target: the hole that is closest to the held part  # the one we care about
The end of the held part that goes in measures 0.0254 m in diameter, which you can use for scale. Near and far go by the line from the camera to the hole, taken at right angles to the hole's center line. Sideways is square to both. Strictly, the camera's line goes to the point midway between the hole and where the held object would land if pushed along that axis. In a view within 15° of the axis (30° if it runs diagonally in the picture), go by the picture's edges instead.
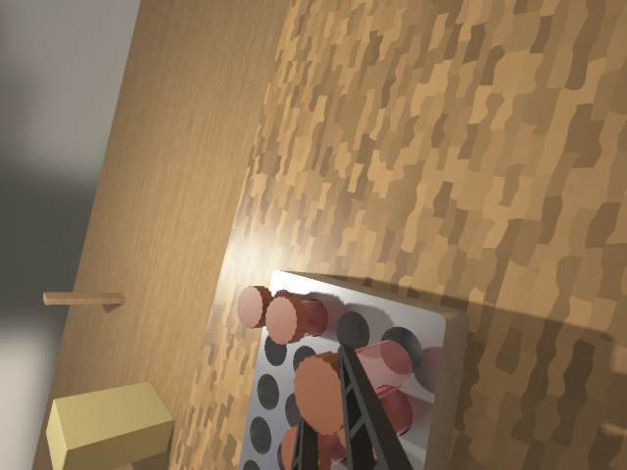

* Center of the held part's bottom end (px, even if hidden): (392, 363)
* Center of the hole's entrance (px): (400, 350)
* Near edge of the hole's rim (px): (420, 344)
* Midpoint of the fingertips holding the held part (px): (326, 376)
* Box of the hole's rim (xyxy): [379, 326, 422, 375]
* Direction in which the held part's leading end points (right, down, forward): [0.70, 0.07, 0.71]
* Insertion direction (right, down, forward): [0.66, 0.14, 0.73]
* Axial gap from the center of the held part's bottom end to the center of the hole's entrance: 12 mm
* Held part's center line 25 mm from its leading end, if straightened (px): (369, 370)
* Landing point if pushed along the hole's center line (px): (402, 359)

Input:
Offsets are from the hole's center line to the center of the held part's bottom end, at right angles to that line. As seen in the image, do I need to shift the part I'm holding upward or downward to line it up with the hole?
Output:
upward

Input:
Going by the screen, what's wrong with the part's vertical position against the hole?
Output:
It's low

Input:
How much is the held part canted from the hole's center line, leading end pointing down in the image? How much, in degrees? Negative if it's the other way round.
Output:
-3

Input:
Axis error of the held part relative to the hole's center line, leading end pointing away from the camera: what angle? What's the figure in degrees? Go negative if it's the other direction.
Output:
-4
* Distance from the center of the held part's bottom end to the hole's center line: 5 mm
